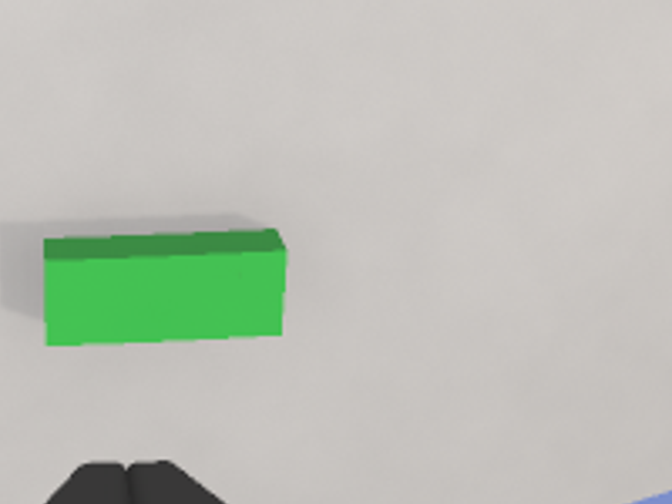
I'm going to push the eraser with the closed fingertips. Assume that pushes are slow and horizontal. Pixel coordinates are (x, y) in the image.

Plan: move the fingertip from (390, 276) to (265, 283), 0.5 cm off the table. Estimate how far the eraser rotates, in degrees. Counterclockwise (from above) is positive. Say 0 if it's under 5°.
0
